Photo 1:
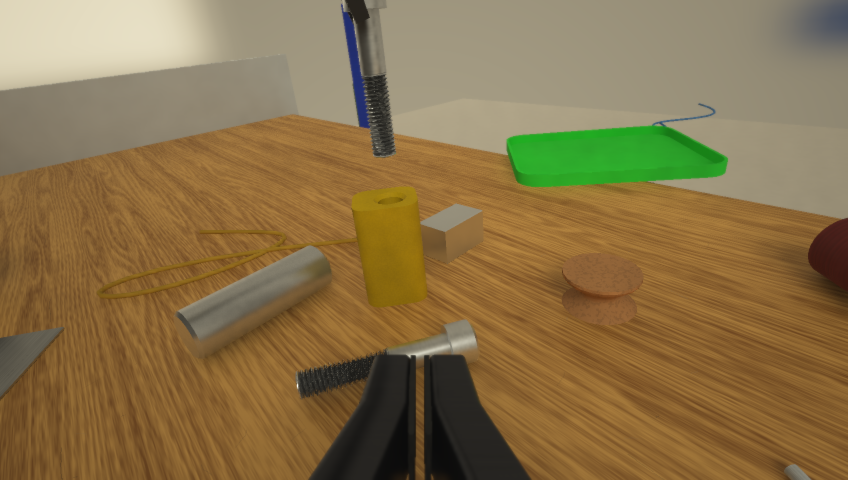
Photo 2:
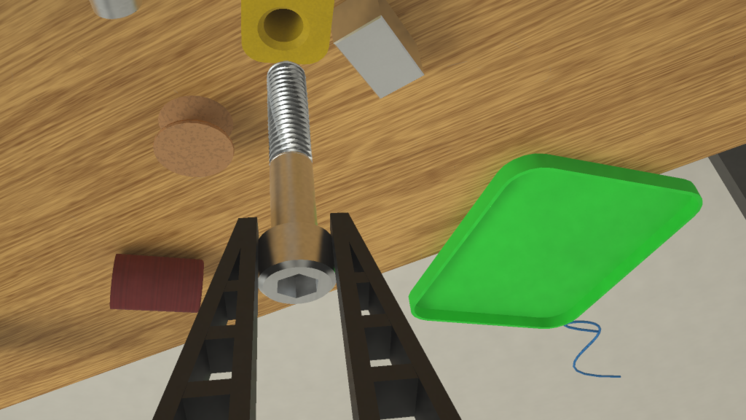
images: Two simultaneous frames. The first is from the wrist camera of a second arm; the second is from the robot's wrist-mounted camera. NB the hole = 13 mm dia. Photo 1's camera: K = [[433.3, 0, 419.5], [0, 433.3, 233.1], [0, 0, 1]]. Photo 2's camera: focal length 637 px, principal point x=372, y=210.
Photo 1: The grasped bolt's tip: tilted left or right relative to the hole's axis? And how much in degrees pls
0°
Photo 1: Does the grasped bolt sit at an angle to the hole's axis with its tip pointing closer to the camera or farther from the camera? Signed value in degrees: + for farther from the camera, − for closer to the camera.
0
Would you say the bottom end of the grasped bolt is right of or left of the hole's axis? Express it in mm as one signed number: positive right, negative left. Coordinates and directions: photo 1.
0.3
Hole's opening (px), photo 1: x=389, y=197
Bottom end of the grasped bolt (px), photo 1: x=384, y=154
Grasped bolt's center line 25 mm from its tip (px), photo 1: x=377, y=102
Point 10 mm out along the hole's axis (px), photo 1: x=387, y=179
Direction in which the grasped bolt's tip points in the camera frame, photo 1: [0.09, 0.90, 0.43]
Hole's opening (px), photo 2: x=283, y=29
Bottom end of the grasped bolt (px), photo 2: x=286, y=75
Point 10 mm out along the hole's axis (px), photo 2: x=284, y=48
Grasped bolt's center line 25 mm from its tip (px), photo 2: x=289, y=133
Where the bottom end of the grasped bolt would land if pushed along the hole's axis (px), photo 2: x=283, y=30
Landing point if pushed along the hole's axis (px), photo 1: x=390, y=197
